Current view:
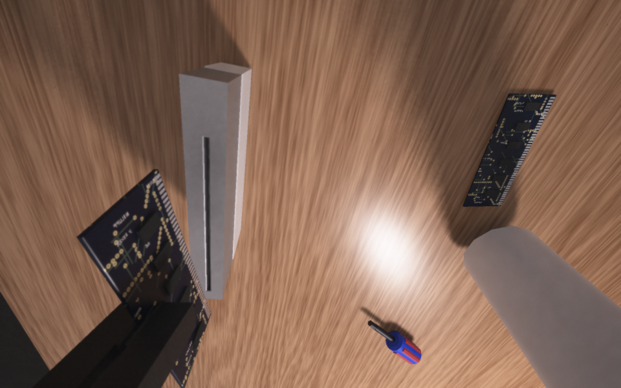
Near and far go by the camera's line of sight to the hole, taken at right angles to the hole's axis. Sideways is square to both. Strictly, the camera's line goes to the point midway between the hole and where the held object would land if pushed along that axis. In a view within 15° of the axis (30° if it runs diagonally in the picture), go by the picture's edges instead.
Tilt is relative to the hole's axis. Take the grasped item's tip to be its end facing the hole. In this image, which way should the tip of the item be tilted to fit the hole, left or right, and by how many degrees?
Left, 3 degrees

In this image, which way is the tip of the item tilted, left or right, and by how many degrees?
Right, 3 degrees

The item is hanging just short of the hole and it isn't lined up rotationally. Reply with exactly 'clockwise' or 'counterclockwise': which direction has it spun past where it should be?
counterclockwise

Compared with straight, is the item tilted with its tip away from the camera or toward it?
It's tilted with its tip toward the camera.

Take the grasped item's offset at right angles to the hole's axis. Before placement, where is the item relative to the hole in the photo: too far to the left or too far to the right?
It's too far to the left.

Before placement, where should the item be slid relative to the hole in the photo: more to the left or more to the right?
It should be slid more to the right.

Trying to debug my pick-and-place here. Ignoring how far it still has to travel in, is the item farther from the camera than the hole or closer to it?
Farther

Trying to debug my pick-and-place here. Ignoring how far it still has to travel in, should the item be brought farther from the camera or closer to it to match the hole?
Closer

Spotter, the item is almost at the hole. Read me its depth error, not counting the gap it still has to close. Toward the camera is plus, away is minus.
-9.3 mm
